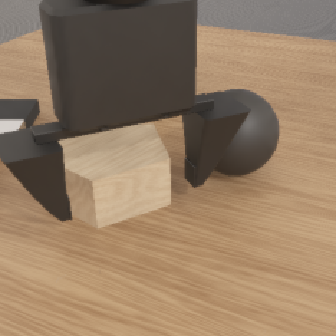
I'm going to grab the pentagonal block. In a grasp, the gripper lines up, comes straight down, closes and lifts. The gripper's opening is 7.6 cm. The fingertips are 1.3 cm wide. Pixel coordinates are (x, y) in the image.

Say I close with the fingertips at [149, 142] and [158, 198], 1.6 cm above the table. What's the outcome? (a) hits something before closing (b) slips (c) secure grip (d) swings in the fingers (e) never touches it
c
